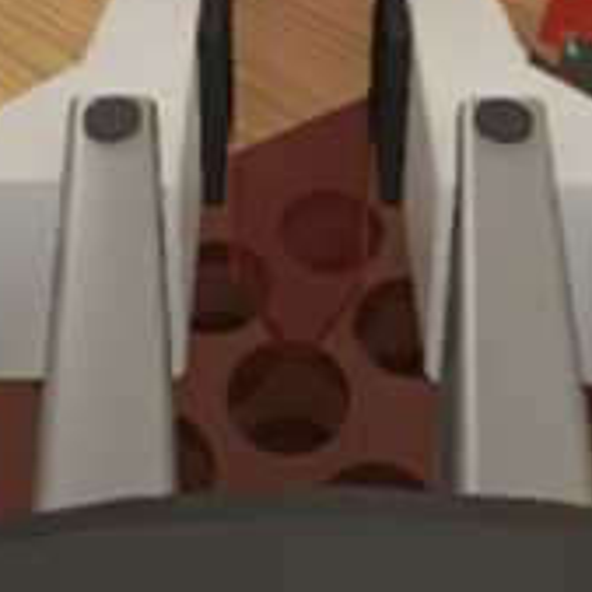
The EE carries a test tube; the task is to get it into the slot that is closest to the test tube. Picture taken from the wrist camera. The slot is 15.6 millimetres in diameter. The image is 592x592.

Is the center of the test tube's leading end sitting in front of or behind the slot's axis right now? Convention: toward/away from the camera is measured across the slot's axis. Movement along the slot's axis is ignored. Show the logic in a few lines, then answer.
Tip at (298, 349), slot at (288, 394)
Gap along the axis ≈ 13.5 mm
Pushed straight in, it lands at (297, 429)
Its miss has a component of 35.3 px toward the viewer
Scale that way ≈ 7.63 px/mm
Offset = 35.3 / 7.63 = 4.6 mm
Answer: In front
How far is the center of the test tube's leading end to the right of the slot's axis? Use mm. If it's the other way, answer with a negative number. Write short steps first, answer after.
Tip at (298, 349), slot at (288, 394)
Gap along the axis ≈ 13.5 mm
Pushed straight in, it lands at (297, 429)
Its miss has a component of 9.5 px to the right
Scale that way ≈ 8.17 px/mm
Offset = 9.5 / 8.17 = 1.2 mm
Answer: 1.2
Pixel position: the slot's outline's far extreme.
(288, 339)
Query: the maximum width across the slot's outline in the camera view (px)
125
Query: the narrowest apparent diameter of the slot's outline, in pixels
115
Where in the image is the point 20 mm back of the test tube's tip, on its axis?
(300, 219)
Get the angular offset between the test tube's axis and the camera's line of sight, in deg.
39
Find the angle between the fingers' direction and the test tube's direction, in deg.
89
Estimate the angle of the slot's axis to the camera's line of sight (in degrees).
37
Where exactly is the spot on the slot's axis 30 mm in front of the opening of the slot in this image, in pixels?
(289, 210)
